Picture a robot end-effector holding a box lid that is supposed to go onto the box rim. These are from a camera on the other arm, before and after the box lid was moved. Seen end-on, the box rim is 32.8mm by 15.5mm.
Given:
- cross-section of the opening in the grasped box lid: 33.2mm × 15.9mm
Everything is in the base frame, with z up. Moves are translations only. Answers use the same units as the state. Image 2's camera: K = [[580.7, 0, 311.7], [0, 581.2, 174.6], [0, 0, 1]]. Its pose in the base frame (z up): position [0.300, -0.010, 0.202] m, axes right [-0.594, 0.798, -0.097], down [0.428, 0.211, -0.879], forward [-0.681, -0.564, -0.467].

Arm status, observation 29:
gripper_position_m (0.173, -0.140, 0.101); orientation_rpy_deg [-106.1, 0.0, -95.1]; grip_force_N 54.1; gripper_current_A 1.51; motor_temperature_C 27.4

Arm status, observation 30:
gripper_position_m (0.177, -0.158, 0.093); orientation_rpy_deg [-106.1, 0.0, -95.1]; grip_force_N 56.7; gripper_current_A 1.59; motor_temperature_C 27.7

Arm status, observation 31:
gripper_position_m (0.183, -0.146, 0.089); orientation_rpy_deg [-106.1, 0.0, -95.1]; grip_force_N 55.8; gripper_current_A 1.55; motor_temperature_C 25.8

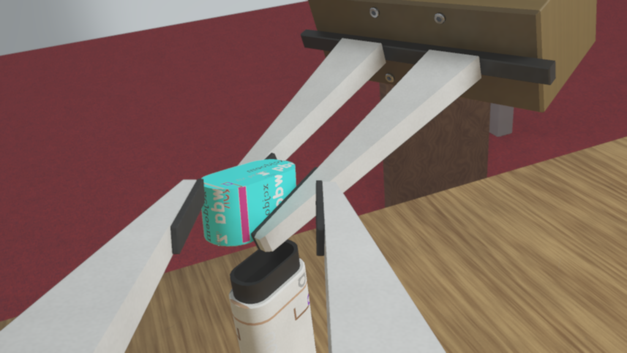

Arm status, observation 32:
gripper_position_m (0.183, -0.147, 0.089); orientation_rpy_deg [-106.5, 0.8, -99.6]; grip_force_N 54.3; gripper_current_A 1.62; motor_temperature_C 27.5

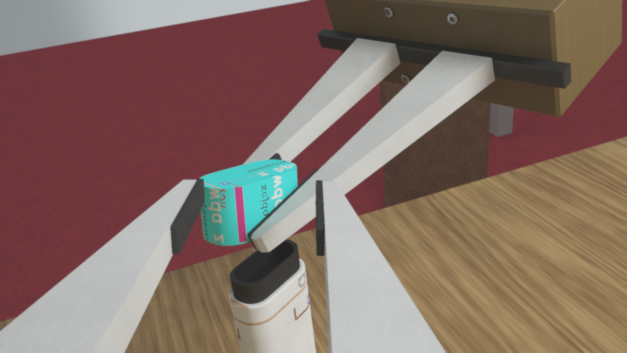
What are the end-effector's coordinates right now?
(0.183, -0.147, 0.089)
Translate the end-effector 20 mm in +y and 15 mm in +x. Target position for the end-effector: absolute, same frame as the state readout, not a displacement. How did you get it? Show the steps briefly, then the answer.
Now at (0.183, -0.147, 0.089)
Move by (0.015, 0.020, 0.000)
x: 0.183 + 0.015 = 0.198
y: -0.147 + 0.020 = -0.127
z: 0.089 + 0.000 = 0.089
Answer: (0.198, -0.127, 0.089)
